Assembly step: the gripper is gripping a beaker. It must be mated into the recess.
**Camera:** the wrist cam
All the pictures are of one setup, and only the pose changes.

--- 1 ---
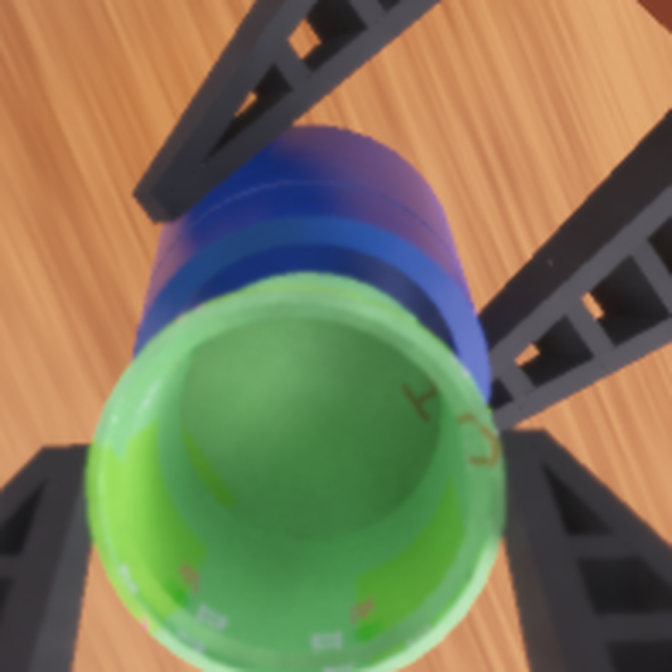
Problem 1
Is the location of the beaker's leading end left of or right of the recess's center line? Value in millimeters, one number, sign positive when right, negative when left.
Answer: 0.0
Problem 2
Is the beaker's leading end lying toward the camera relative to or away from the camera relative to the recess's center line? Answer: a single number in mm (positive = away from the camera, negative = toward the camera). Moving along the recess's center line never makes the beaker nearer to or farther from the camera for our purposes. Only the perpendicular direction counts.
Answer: 0.4
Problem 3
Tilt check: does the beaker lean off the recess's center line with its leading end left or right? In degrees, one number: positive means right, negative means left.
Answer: 3.3
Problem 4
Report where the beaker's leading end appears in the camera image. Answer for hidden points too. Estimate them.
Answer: [310, 411]
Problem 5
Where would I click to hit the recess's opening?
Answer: [309, 386]

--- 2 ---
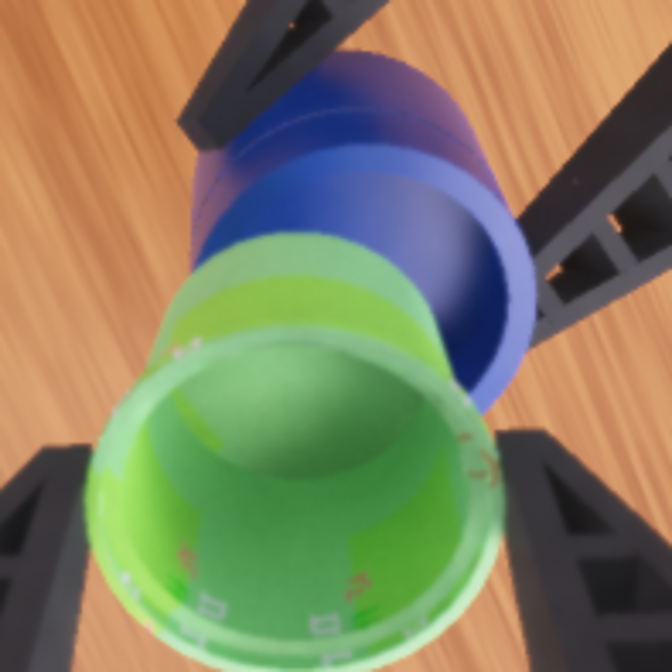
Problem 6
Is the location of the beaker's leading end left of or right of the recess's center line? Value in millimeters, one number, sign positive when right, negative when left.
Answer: -6.8
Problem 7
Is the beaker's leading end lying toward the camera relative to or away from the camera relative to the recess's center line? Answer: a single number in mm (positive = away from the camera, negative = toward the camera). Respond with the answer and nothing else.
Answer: -1.0
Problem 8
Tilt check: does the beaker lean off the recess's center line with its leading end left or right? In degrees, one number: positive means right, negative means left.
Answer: 3.4
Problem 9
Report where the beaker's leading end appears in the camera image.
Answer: [298, 362]
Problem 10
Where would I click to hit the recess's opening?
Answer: [362, 310]
